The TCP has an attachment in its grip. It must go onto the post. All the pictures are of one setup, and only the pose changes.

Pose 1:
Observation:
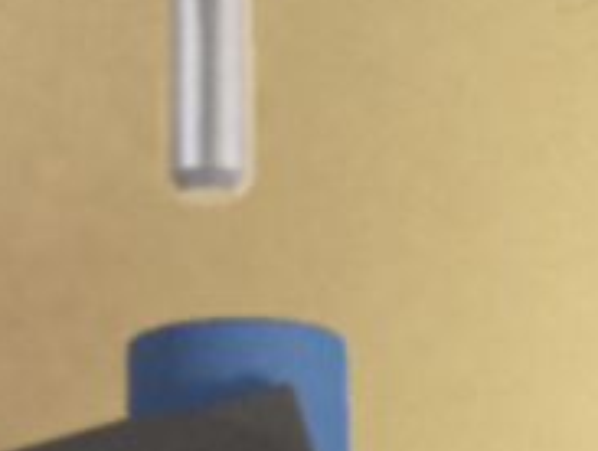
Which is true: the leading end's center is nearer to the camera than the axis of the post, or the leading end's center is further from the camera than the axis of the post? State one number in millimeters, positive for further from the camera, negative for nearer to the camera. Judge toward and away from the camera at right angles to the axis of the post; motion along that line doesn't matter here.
-2.4
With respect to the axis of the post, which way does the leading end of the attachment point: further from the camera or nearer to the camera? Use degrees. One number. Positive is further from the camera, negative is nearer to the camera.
0.5
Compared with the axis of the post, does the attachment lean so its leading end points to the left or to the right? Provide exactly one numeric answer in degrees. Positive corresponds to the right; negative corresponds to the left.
-0.4
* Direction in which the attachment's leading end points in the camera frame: [0.00, -0.94, 0.34]

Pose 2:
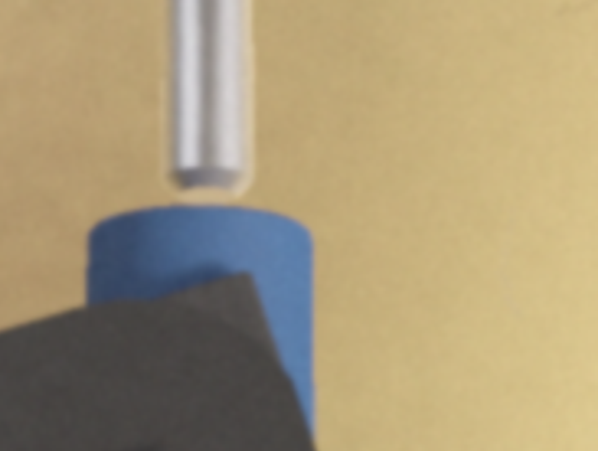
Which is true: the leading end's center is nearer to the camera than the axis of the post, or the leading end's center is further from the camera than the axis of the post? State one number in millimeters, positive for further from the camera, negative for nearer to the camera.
-8.1
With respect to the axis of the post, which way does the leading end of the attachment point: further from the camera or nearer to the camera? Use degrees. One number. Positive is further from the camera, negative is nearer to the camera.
-1.0
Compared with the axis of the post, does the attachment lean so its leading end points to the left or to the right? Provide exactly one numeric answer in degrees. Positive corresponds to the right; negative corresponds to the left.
0.3
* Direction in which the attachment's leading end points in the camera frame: [0.01, -0.95, 0.32]

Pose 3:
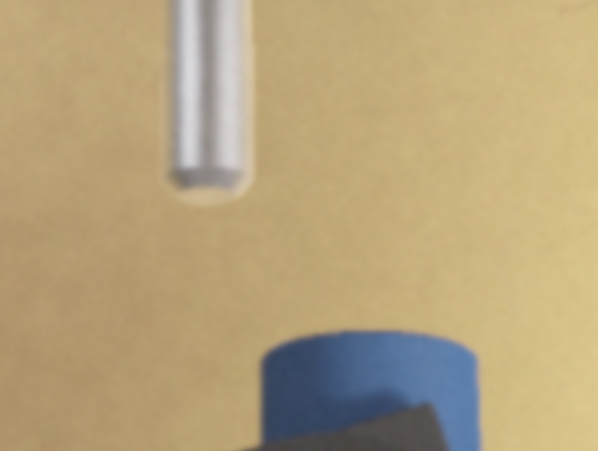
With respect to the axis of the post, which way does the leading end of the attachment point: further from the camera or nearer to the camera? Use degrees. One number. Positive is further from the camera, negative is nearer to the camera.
2.8
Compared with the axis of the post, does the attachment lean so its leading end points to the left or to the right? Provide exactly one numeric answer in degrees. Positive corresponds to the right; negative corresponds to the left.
0.8
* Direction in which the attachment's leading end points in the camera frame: [0.02, -0.92, 0.38]

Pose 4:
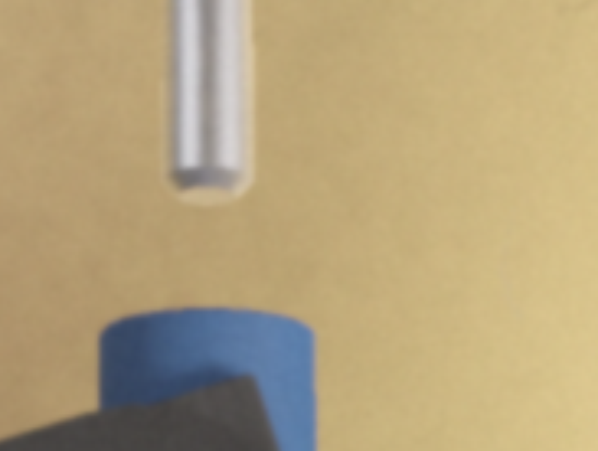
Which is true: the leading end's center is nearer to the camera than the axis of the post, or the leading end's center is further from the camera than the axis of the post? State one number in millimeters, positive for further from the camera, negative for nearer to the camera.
0.0
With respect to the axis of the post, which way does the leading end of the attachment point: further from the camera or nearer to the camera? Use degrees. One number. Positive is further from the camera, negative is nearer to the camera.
0.0
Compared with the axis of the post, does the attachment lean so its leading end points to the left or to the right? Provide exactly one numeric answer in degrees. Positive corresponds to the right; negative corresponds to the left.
0.0
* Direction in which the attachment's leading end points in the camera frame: [0.00, -0.94, 0.33]

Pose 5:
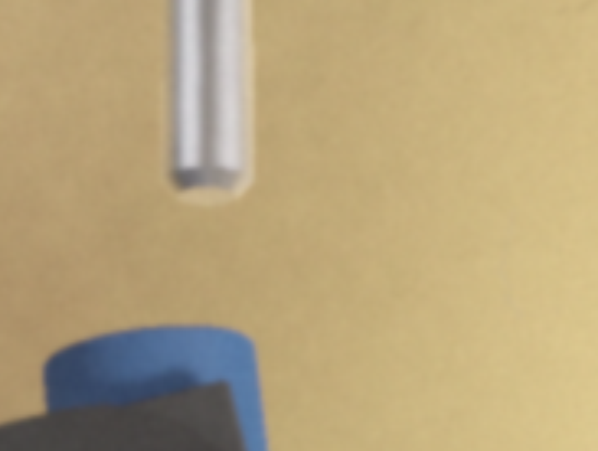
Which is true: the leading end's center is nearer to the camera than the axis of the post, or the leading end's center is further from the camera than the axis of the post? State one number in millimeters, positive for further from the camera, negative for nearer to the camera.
1.7
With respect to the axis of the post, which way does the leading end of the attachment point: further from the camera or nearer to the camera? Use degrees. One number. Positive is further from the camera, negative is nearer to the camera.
2.2
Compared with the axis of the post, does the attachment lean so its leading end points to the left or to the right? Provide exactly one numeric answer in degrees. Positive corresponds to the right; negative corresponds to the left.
-6.6
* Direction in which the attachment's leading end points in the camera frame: [-0.11, -0.92, 0.37]
